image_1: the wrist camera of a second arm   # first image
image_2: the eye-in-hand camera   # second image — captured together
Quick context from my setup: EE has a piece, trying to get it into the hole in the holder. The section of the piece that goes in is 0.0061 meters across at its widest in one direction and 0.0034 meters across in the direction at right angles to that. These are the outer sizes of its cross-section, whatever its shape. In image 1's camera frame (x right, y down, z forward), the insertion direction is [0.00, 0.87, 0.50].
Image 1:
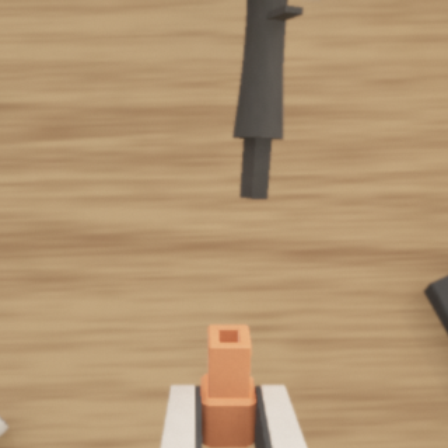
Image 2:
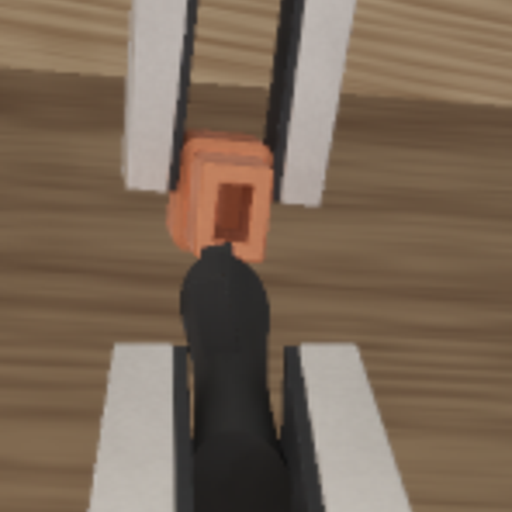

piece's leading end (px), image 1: (253, 198)
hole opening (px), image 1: (229, 335)
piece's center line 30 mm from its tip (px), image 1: (265, 28)
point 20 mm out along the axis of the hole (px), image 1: (231, 241)
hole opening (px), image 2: (233, 213)
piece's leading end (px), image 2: (221, 269)
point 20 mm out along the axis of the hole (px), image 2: (253, 241)
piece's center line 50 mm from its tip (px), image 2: (240, 493)
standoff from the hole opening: 28.0 mm
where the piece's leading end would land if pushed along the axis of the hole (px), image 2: (197, 227)
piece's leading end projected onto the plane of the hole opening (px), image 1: (248, 331)
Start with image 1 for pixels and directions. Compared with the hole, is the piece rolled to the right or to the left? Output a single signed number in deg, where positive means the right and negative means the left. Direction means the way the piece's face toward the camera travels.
18.6
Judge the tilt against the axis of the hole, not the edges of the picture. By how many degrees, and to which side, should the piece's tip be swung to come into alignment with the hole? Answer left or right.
2.1 degrees, right
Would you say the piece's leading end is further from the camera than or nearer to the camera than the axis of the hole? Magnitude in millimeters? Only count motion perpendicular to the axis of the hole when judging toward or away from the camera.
further, 2.3 mm
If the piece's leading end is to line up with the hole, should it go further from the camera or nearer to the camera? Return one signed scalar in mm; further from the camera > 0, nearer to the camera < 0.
-2.3
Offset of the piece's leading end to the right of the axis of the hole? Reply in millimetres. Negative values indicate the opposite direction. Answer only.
4.1
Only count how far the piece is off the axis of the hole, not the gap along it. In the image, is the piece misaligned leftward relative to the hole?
No
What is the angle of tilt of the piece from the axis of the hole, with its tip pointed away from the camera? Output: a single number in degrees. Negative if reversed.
-11.9
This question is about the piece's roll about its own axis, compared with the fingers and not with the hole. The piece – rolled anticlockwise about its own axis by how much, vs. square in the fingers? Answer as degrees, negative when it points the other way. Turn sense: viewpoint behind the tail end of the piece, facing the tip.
12.5
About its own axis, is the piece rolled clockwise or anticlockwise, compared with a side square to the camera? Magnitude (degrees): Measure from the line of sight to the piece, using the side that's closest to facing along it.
anticlockwise, 23.2°
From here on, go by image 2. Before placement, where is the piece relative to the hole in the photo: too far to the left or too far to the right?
It's too far to the left.
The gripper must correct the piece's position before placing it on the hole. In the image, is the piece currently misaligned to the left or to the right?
To the left
